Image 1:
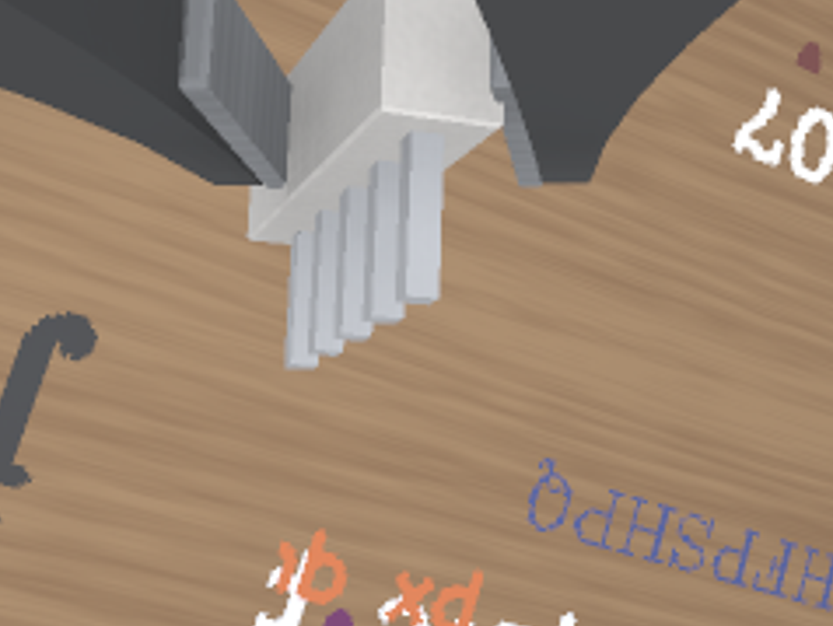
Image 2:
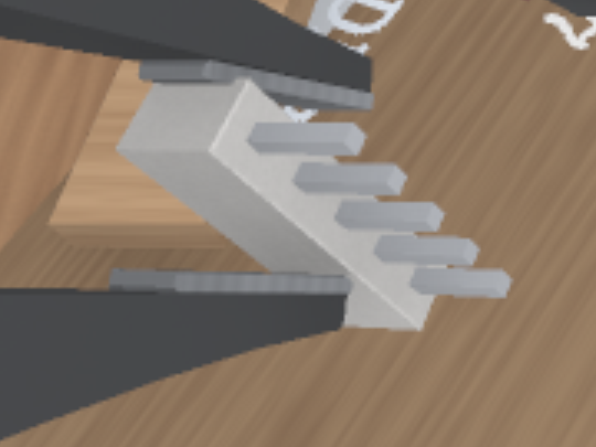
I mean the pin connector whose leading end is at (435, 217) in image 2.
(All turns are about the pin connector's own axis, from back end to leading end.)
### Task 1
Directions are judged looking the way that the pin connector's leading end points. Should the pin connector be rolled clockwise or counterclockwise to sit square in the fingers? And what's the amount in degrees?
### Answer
27° clockwise
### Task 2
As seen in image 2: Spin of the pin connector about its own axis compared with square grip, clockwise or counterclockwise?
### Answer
clockwise
